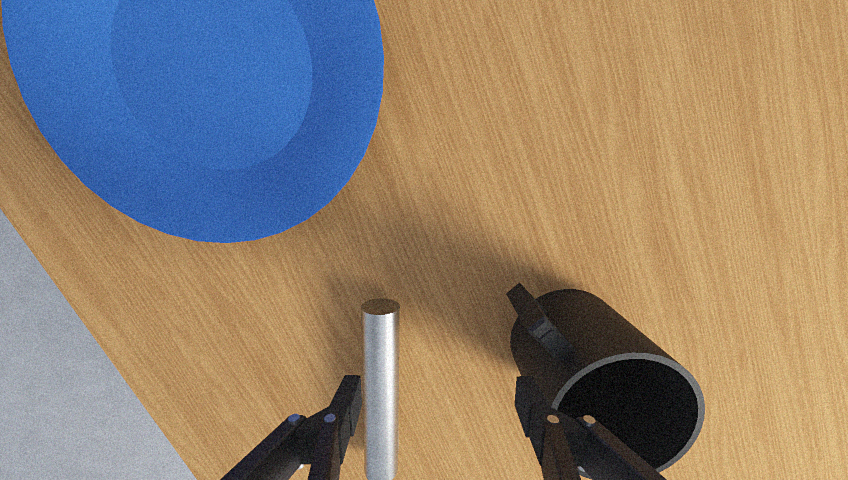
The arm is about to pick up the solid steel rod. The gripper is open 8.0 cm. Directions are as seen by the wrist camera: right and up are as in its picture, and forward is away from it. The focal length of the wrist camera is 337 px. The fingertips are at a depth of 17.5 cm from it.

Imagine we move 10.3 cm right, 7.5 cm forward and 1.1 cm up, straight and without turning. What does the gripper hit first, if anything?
The mug
